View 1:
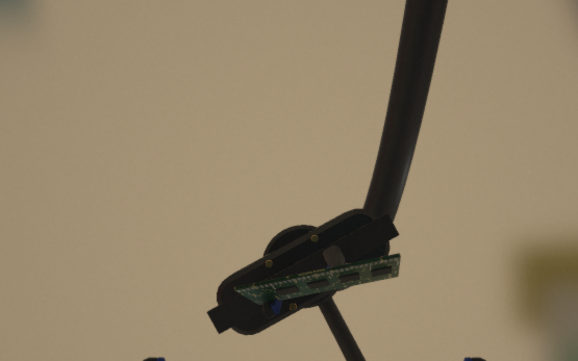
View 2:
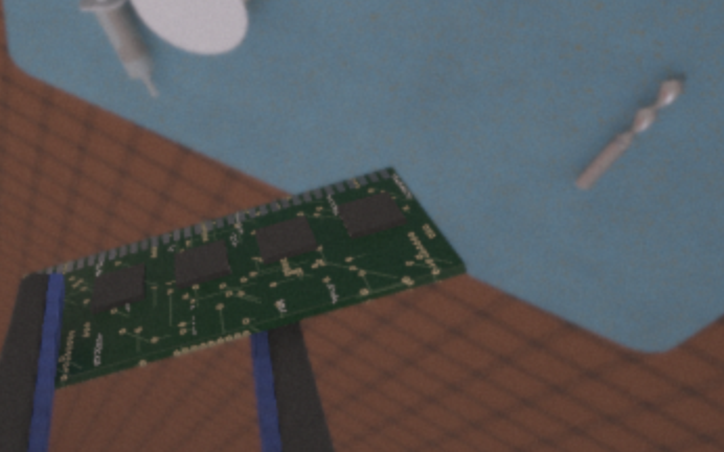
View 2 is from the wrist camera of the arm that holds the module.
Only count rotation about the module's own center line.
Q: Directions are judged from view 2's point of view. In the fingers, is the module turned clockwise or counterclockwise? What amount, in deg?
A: 18° counterclockwise

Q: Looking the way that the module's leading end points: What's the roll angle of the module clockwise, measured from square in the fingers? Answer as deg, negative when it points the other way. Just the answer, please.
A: -18

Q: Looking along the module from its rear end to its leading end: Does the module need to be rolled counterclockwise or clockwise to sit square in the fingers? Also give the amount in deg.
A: 18° clockwise
